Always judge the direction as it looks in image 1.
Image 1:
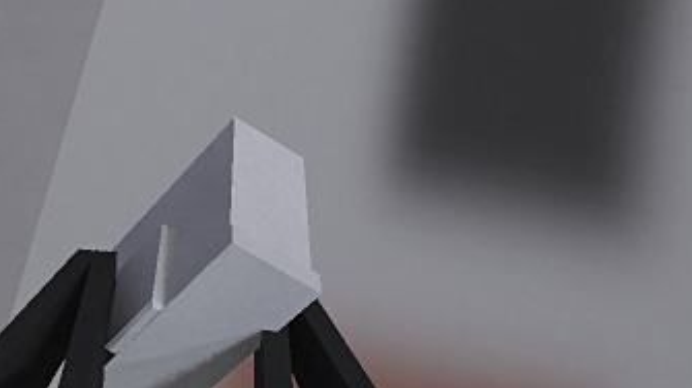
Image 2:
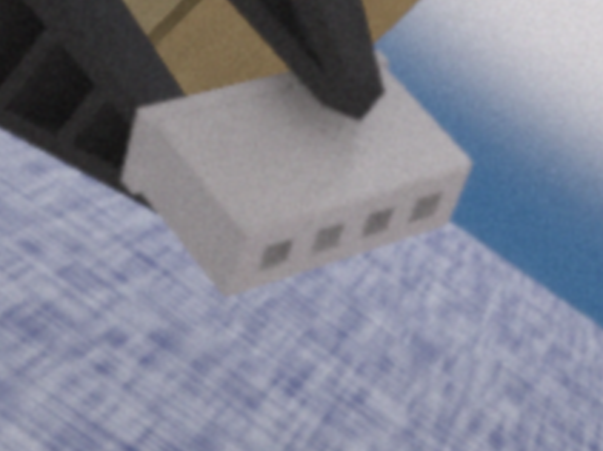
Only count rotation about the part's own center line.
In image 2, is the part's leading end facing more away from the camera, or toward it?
Toward
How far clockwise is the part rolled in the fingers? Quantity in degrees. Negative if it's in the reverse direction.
32
